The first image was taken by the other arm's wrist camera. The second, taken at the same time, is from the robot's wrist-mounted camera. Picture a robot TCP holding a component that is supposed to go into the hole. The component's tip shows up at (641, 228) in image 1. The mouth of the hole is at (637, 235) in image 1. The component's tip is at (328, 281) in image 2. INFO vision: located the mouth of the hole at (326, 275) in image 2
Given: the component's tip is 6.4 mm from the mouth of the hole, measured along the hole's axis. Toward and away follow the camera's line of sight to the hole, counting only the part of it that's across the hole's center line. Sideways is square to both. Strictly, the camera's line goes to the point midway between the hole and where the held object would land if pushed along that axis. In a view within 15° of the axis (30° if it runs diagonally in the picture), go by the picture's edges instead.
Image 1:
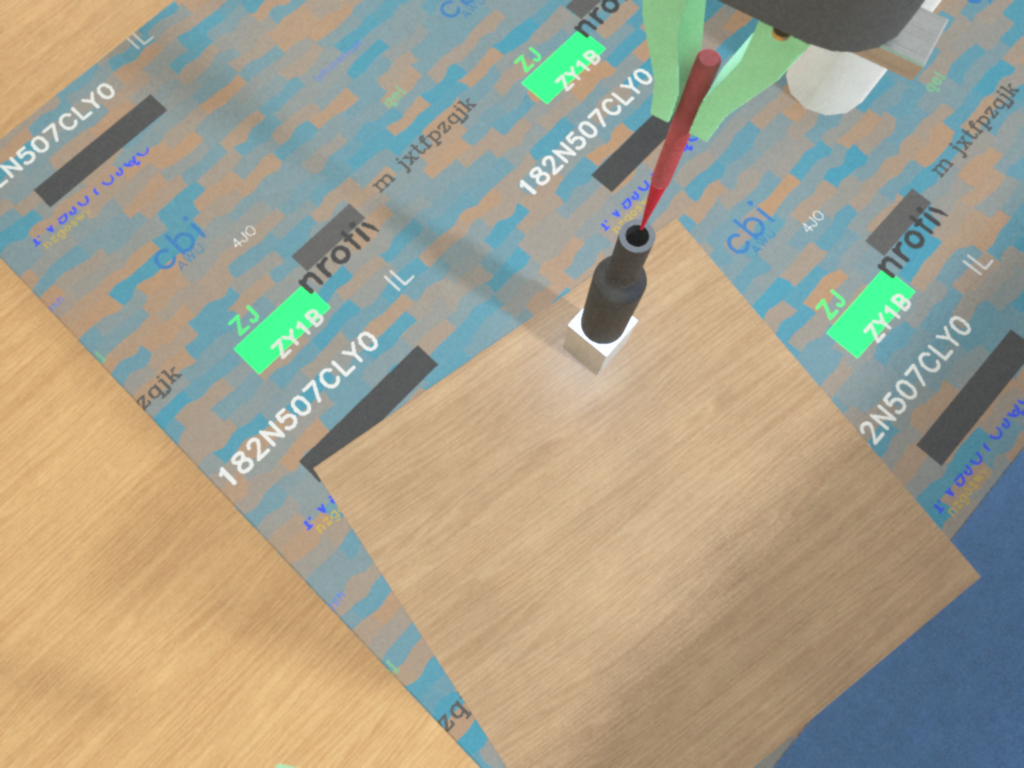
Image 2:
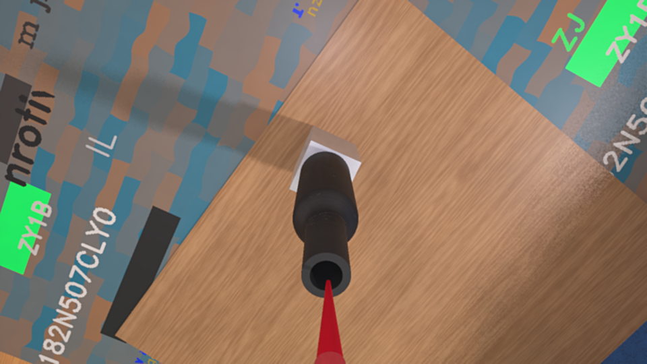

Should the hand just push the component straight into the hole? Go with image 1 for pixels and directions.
Yes. It's lined up and straight, so push it straight in.
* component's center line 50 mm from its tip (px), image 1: (663, 173)
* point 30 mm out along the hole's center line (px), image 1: (648, 206)
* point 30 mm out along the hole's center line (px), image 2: (326, 322)
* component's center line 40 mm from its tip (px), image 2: (329, 353)
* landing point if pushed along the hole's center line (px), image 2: (328, 273)
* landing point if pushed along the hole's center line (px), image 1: (639, 234)
